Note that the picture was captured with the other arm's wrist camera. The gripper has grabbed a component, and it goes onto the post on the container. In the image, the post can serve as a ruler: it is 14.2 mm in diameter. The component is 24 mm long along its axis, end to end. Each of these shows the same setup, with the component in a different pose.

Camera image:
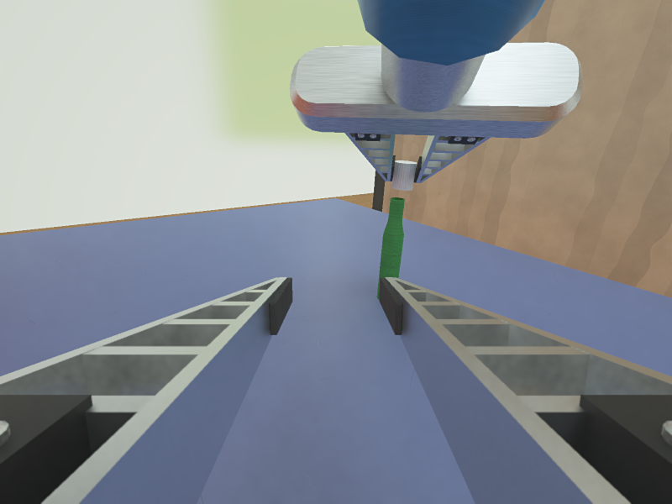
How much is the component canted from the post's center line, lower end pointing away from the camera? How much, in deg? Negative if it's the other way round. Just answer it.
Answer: 3
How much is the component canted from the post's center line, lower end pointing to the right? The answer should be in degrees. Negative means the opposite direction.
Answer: -2
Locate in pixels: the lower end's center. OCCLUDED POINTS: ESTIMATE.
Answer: x=401, y=188
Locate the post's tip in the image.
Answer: x=397, y=198
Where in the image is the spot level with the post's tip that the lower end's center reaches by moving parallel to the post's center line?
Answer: x=400, y=198
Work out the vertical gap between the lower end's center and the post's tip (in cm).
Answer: 1.04 cm

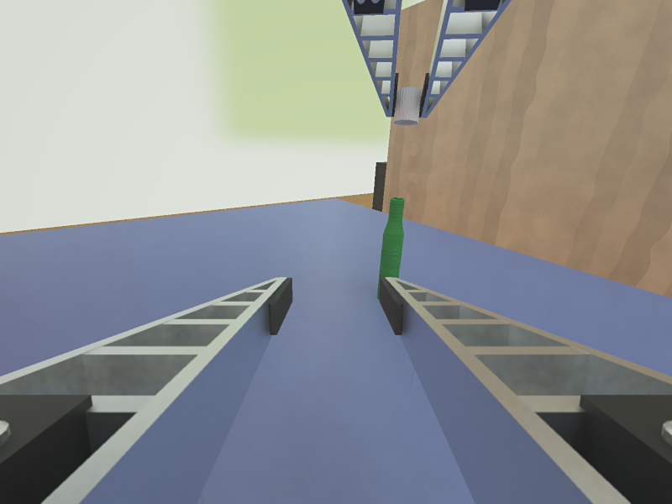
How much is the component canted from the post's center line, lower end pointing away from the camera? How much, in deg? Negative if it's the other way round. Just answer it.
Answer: -10
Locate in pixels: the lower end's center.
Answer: x=405, y=122
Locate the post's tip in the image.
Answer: x=397, y=198
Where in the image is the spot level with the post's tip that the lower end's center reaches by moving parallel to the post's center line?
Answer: x=396, y=201
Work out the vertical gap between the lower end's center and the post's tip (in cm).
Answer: 6.76 cm

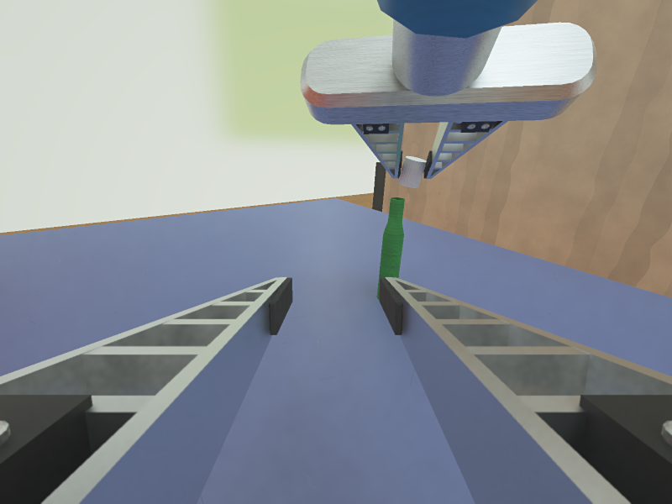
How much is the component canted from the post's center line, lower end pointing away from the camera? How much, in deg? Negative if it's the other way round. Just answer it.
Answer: 6
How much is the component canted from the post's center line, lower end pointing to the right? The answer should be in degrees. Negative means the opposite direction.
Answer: -10
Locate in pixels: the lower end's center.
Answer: x=408, y=184
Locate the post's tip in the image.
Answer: x=397, y=198
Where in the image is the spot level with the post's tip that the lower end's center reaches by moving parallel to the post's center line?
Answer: x=406, y=198
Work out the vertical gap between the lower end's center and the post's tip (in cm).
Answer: 1.39 cm

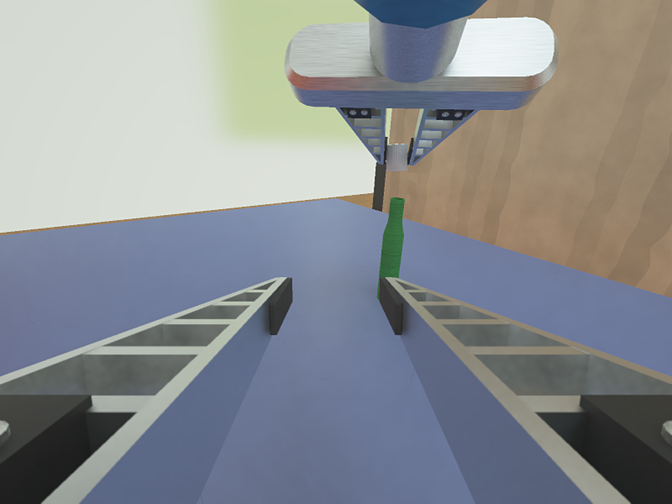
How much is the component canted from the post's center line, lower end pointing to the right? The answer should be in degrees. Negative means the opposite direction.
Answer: 6
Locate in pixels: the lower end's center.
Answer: x=396, y=170
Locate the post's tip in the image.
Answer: x=397, y=198
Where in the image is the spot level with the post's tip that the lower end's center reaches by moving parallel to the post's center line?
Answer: x=394, y=195
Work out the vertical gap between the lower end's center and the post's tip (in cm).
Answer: 2.57 cm
